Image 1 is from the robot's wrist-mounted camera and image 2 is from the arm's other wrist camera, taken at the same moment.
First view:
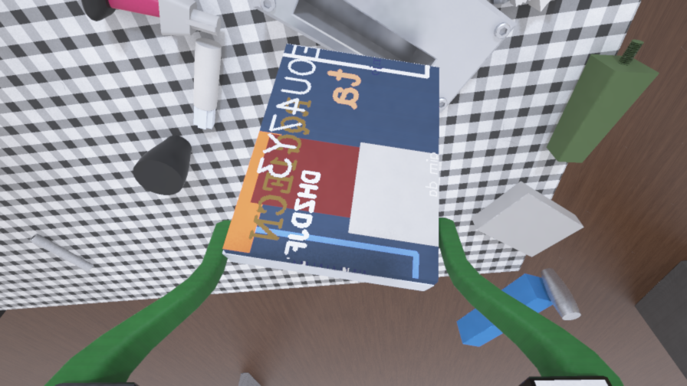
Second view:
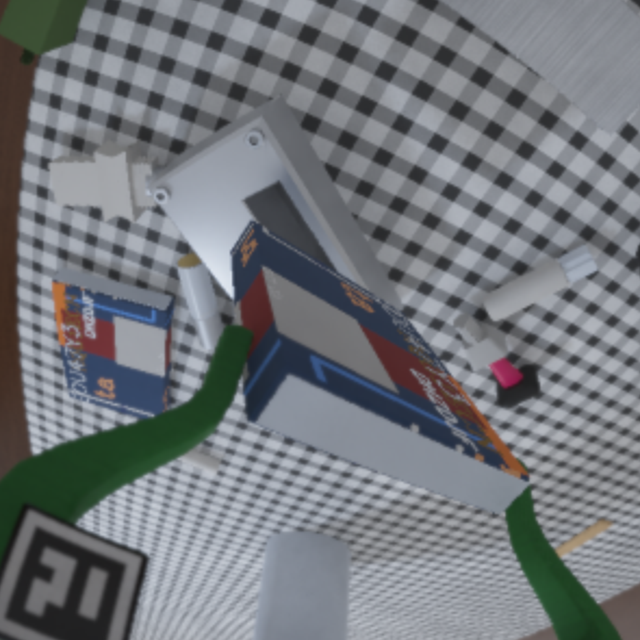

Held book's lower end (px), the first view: (361, 65)
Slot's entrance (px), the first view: (367, 38)
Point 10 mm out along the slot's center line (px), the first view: (369, 45)
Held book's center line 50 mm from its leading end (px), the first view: (347, 156)
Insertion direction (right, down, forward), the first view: [-0.01, -0.69, 0.73]
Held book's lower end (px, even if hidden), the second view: (321, 282)
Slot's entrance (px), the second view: (309, 265)
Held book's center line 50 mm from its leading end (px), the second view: (356, 349)
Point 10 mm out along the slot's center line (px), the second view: (306, 280)
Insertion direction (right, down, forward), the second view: [-0.01, -0.69, 0.73]
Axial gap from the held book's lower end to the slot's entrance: 16.2 mm
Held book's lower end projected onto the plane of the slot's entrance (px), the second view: (326, 258)
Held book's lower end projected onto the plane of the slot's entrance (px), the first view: (359, 52)

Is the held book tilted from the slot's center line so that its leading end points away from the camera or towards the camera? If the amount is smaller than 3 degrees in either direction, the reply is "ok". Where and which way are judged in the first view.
Towards

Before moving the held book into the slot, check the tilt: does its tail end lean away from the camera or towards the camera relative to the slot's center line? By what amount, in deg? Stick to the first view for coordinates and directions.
Away, 18.3 degrees

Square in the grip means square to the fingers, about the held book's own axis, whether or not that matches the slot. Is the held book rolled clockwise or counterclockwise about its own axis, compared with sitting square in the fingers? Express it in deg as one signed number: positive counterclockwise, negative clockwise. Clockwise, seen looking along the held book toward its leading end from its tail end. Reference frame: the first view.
-4.1

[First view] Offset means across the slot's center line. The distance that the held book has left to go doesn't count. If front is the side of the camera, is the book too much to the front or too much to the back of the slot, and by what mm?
Too much to the back, 5.7 mm.

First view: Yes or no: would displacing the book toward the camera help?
Yes

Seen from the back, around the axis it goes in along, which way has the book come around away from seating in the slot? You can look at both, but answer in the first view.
Counterclockwise

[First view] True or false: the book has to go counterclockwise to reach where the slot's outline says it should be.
False.

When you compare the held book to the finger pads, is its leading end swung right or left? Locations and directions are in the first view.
Right

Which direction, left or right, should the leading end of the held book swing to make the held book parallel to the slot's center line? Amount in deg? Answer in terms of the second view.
Right, 14.5 degrees
